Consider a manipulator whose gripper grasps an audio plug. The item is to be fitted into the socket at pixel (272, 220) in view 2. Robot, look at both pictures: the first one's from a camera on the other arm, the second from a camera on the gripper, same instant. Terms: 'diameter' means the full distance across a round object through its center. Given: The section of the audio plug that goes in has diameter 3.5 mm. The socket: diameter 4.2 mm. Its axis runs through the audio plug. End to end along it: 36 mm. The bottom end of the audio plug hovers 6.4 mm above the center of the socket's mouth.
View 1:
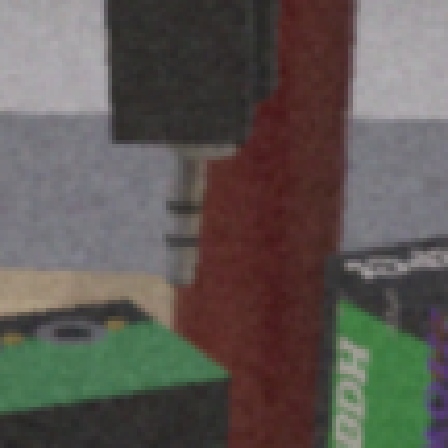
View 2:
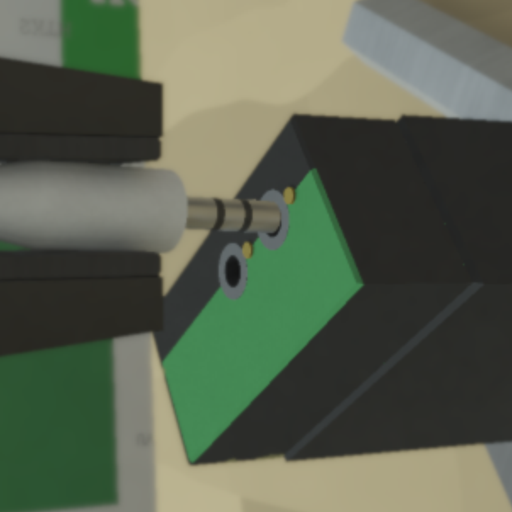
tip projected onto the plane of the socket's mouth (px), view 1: [174, 340]
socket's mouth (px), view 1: [72, 333]
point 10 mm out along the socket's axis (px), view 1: [72, 241]
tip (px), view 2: [274, 217]
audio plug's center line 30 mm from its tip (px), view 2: [23, 203]
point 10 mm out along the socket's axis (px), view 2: [200, 219]
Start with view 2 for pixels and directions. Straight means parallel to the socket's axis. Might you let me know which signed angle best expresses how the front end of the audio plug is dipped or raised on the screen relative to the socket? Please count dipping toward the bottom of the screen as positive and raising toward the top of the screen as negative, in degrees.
+2°
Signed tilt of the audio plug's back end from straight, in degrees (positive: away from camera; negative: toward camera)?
-4°
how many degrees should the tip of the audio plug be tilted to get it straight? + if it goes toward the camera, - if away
+4°
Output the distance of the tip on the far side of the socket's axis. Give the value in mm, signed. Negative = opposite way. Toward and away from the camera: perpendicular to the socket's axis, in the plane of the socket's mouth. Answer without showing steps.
-10.6
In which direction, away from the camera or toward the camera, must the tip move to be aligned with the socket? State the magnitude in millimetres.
away, 10.6 mm
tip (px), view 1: [176, 281]
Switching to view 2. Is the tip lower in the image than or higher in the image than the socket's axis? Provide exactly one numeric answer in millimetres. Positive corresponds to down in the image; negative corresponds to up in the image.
-0.3
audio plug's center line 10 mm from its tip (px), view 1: [186, 186]
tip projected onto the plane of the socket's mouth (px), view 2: [323, 218]
